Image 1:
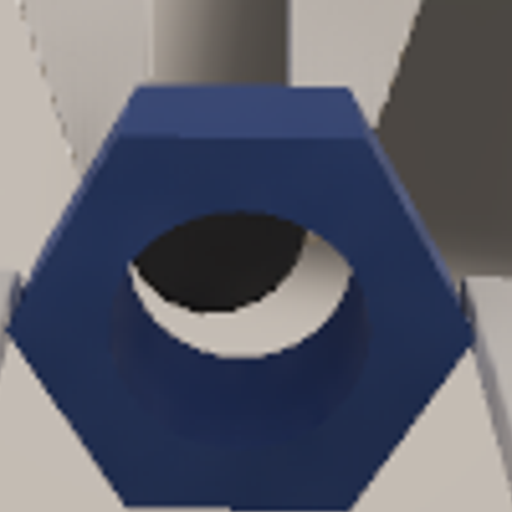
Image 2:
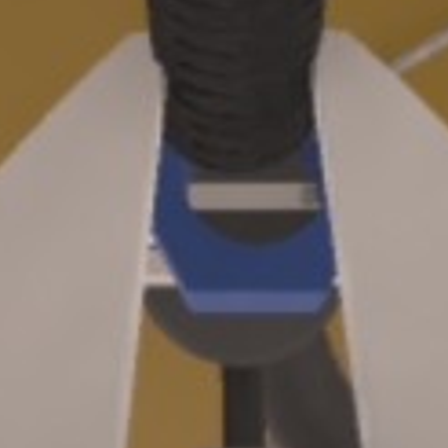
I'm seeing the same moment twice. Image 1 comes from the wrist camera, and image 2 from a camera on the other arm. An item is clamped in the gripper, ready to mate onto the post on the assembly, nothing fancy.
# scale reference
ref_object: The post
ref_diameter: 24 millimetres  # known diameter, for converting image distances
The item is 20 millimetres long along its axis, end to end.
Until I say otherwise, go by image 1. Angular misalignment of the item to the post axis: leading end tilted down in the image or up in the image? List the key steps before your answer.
Leading end at (240, 255)
20 mm back along its center line: (239, 332)
If it were straight, that would be at (244, 266)
The difference has a component of 67.1 px down in the image
At about 10.63 px/mm, that's 67.1 / 10.63 = 6.3 mm
Its rear end leans asin(6.3 / 20) = 18° that way, so its leading end points up in the image
Answer: up
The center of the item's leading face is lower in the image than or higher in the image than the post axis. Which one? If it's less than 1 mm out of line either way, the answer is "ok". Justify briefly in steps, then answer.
Leading end at (240, 255), post at (214, 221)
Gap along the axis ≈ 18.1 mm
Pushed straight on, it lands at (237, 247)
Its miss has a component of 26.9 px down in the image
Scale that way ≈ 8.0 px/mm
Offset = 26.9 / 8.0 = 3.4 mm
Answer: lower
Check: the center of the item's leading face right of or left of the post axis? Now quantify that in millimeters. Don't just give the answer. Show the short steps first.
Leading end at (240, 255), post at (214, 221)
Gap along the axis ≈ 18.1 mm
Pushed straight on, it lands at (237, 247)
Its miss has a component of 22.8 px right
Scale that way ≈ 8.0 px/mm
Offset = 22.8 / 8.0 = 2.8 mm
Answer: 2.8 mm right
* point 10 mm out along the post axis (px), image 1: (214, 223)
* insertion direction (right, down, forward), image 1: [0.01, -0.01, 1.00]
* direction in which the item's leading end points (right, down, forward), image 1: [0.04, -0.33, 0.94]
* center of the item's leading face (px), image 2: (255, 169)
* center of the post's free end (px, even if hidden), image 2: (237, 115)
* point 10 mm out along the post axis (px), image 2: (238, 156)
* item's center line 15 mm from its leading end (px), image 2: (253, 194)
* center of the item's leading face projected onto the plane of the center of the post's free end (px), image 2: (256, 98)
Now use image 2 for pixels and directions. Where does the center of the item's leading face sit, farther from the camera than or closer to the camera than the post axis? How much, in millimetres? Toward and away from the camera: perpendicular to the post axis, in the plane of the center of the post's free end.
3.4 mm farther
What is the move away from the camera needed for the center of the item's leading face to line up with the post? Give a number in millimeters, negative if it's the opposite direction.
-3.4
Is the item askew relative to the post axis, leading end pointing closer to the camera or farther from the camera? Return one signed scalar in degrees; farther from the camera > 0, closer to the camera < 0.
-18
